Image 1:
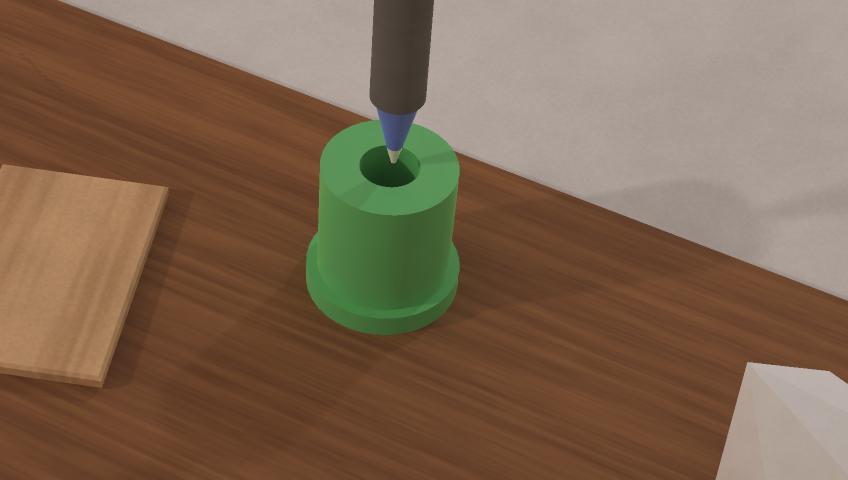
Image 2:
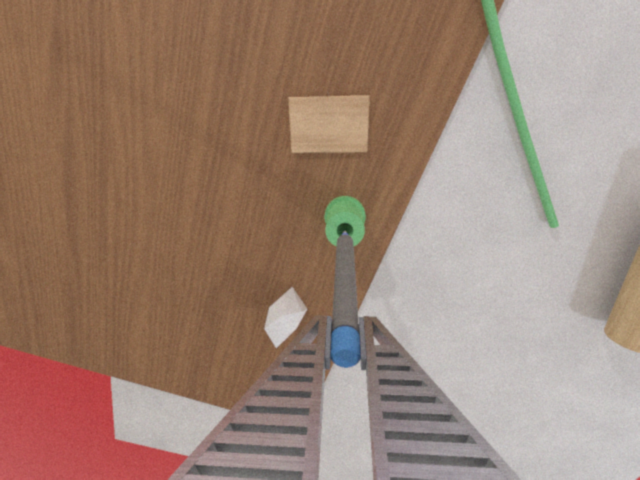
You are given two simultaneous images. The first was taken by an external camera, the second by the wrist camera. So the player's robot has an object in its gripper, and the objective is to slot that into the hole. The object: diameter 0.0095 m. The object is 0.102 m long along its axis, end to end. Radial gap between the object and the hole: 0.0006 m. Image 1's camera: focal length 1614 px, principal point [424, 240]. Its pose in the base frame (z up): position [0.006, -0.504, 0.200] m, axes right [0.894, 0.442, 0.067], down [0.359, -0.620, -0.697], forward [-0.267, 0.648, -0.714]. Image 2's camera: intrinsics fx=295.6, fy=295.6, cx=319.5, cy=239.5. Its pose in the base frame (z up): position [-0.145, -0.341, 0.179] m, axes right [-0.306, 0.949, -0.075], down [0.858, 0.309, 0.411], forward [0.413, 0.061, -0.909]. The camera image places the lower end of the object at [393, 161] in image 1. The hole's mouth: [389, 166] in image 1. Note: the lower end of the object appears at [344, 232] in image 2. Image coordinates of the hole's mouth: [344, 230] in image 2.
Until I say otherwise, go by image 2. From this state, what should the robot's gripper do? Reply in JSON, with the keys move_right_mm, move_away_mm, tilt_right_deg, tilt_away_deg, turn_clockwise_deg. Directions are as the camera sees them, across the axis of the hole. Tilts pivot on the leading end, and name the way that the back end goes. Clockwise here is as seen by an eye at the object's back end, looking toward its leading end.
{"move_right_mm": 0.0, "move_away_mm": -0.6, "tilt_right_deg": 0, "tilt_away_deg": 0, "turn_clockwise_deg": 0}
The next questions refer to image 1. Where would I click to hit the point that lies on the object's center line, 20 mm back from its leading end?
[399, 72]
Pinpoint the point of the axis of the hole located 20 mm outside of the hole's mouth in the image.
[396, 77]
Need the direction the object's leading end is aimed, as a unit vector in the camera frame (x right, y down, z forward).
[-0.06, 0.70, 0.71]
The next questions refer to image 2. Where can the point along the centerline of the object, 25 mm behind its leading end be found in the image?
[345, 249]
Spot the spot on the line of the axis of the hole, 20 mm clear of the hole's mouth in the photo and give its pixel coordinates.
[345, 244]
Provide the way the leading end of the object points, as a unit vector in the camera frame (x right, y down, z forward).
[0.08, -0.41, 0.91]
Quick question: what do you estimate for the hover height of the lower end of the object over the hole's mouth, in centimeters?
0.12
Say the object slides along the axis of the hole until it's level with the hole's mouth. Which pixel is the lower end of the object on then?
[344, 231]
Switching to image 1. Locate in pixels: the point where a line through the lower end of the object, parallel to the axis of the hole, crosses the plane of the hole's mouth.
[393, 166]
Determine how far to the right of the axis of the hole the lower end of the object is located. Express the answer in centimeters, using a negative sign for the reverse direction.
0.06
